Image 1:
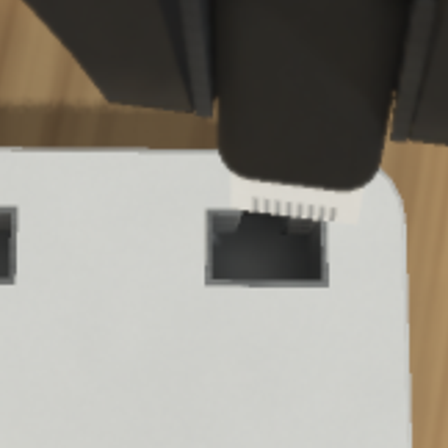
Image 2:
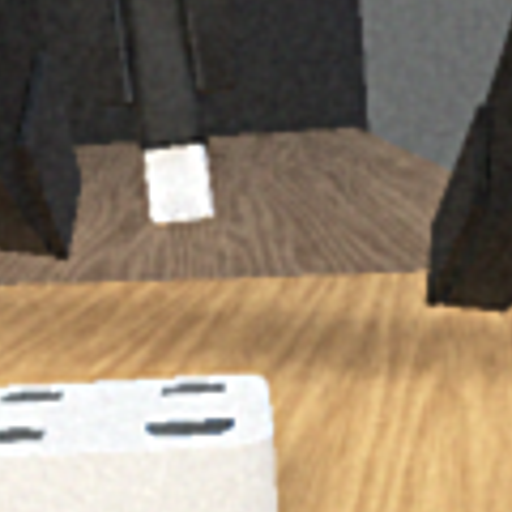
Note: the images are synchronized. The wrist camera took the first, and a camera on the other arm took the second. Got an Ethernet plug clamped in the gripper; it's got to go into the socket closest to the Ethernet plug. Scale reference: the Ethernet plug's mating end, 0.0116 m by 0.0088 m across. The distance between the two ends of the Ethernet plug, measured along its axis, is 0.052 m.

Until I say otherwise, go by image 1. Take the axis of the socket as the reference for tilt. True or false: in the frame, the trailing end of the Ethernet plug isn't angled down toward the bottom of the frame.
True
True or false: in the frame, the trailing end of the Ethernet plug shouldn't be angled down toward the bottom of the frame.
False
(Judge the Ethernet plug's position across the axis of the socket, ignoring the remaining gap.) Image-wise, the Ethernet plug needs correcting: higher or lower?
Lower
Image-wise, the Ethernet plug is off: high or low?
High
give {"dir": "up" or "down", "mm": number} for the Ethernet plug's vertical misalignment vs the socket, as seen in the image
{"dir": "up", "mm": 1}
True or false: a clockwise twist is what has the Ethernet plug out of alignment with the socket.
True
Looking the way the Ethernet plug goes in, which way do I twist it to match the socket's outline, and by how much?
Counterclockwise, 8.1°
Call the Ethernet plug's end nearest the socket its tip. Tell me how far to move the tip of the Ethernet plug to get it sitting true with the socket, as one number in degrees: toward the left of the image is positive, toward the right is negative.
3.1°
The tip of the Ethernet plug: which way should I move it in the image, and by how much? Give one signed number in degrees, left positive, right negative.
3.1°
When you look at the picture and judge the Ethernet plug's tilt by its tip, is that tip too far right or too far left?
The tip is too far right.
